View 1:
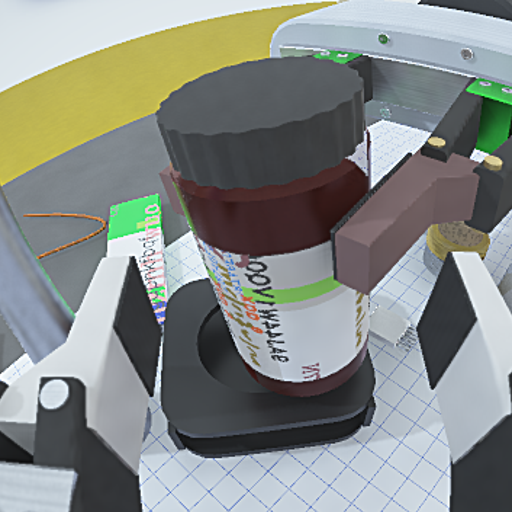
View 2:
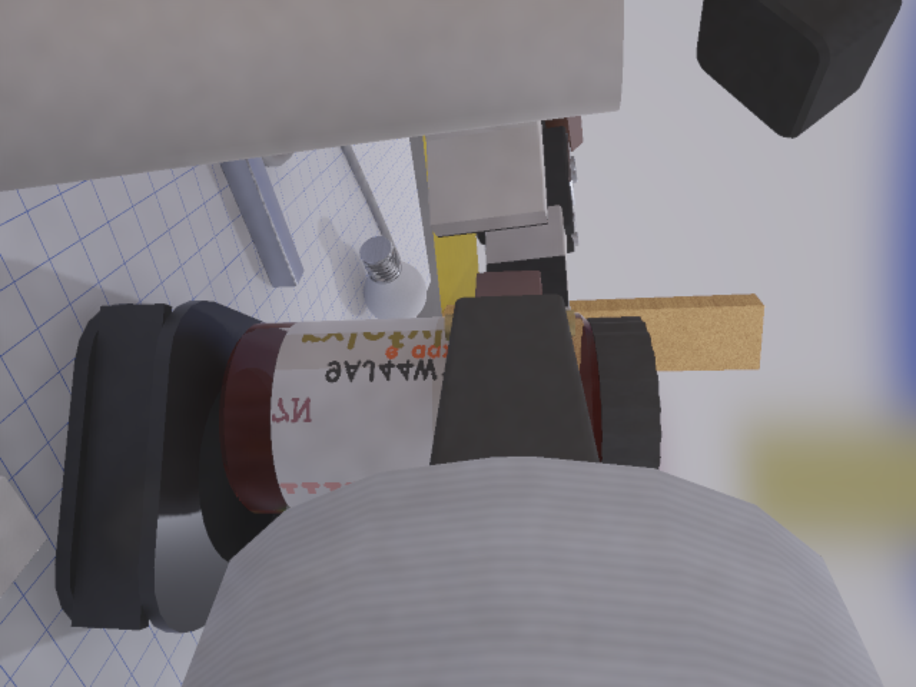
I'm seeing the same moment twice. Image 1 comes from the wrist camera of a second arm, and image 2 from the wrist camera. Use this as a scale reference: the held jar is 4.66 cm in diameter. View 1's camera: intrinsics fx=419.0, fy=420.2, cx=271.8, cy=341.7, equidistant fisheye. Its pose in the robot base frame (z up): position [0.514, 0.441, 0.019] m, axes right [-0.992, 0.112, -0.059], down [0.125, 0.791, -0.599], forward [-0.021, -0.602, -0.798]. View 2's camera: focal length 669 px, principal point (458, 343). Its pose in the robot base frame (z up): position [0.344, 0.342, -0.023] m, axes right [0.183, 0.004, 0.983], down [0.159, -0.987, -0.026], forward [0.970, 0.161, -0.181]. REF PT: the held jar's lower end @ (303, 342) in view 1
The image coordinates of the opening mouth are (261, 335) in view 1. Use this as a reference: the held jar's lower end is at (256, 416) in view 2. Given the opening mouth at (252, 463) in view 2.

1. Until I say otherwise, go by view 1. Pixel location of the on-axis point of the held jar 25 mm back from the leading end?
(296, 297)
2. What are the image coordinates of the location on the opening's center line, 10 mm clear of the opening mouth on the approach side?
(259, 319)
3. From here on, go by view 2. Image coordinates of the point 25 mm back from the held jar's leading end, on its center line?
(354, 414)
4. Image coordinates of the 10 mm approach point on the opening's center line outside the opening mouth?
(287, 464)
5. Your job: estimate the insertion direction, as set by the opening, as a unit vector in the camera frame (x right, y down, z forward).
[-0.98, 0.03, 0.18]
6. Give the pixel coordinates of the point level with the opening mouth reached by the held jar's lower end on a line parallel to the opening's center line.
(226, 417)
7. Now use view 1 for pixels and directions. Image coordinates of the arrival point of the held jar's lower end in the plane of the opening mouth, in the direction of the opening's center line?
(303, 355)
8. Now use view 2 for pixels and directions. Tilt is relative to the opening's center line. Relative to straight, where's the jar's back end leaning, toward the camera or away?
It's leaning away from the camera.
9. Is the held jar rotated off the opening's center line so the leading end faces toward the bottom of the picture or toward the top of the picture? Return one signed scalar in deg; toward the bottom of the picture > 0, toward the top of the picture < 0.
1.0
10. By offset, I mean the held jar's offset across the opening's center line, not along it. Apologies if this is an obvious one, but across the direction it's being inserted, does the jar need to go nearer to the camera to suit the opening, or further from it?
further
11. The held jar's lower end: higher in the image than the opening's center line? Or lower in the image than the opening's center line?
Higher
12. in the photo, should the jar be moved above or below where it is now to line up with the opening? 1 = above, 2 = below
2
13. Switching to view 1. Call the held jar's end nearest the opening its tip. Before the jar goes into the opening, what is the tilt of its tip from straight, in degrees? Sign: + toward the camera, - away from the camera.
-1.6°
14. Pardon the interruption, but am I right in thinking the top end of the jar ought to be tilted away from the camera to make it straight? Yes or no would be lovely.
Yes
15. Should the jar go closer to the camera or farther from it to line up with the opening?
Farther
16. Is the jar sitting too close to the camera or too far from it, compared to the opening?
Too close
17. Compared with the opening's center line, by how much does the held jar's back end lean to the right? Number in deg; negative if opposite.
-5.8
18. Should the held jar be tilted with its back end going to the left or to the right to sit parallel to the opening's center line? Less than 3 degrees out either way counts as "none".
Right
